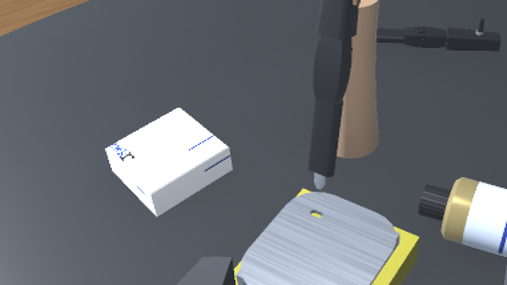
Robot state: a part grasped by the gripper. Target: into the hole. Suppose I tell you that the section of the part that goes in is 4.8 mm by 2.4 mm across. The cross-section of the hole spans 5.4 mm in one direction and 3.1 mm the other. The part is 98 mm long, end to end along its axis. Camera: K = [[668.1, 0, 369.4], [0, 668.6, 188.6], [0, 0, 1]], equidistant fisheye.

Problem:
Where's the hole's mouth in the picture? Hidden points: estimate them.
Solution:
(316, 213)
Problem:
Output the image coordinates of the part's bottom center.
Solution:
(319, 188)
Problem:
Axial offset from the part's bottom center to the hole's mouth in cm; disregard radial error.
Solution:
0.82 cm
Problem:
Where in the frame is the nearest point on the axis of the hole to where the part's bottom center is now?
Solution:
(315, 199)
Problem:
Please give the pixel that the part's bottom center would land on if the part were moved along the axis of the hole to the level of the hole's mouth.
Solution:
(319, 202)
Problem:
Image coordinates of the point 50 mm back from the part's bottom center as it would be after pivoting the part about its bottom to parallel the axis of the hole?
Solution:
(315, 88)
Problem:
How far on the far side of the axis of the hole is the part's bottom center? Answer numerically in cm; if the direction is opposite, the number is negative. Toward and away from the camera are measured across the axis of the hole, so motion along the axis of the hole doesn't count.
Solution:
0.60
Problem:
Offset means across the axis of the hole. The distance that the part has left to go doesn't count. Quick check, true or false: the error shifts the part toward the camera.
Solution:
False
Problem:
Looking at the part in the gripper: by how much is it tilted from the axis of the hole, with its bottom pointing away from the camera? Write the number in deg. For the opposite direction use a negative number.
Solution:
-12
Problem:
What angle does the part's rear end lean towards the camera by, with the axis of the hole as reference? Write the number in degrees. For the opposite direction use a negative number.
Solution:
-12
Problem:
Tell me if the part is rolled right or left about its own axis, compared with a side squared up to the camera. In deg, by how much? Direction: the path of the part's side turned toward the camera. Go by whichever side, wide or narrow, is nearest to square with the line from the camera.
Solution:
Unclear from this view: somewhere between 52° left and 16° left. A closer look or another angle would help.
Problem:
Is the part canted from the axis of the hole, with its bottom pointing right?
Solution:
No
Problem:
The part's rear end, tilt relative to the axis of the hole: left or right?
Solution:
Right
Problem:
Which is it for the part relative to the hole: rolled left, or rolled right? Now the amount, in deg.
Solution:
Hard to tell from this view: probably between 16° left and 19° right. I'd look again from closer, or from another side.
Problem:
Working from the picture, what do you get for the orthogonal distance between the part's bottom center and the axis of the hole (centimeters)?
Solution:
0.62 cm
